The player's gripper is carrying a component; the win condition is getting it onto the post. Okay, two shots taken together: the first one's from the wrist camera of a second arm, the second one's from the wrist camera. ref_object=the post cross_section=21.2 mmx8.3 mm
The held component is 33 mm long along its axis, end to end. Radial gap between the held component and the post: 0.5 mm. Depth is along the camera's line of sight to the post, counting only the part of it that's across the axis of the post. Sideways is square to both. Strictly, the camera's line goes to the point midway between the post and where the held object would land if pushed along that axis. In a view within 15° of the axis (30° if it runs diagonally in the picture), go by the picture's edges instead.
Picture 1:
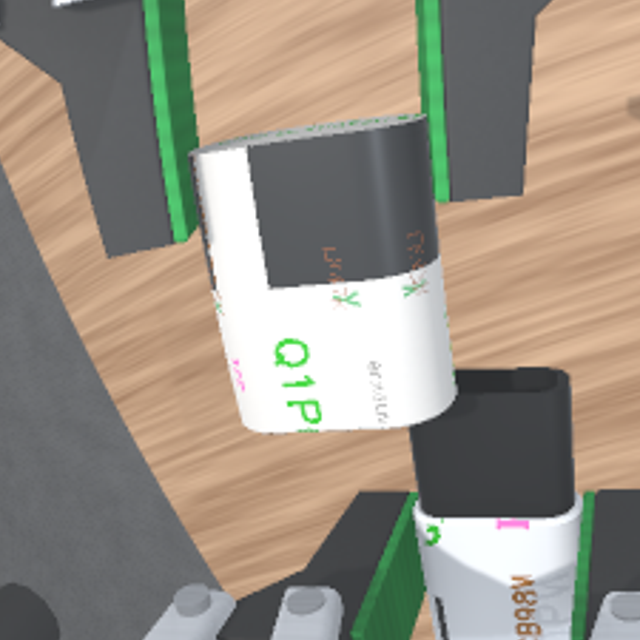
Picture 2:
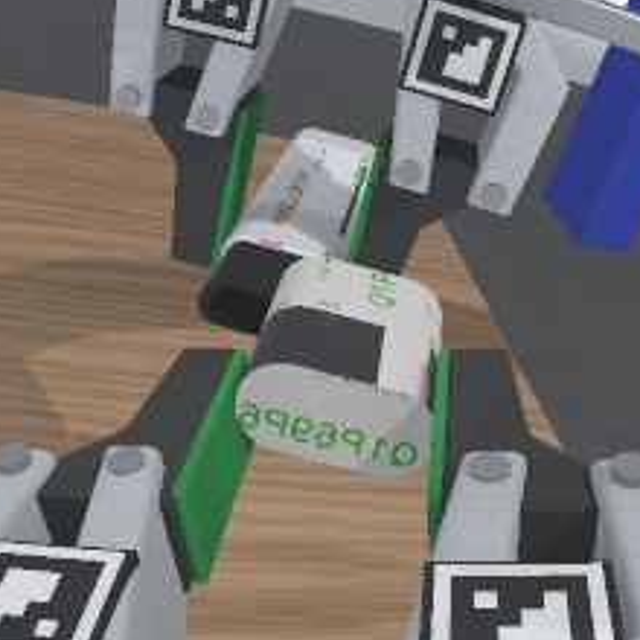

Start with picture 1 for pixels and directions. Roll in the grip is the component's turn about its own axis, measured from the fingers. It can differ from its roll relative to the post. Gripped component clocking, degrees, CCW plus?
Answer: -18°

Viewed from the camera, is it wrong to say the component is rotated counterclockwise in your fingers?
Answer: Yes

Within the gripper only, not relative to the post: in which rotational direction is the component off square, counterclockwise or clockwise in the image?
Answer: Clockwise

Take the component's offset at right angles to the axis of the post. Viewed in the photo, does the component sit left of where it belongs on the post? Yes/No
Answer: Yes

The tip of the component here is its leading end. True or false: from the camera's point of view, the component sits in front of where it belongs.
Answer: True

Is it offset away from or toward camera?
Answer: Toward

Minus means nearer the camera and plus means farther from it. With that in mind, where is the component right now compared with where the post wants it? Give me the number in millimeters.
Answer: -2.4 mm
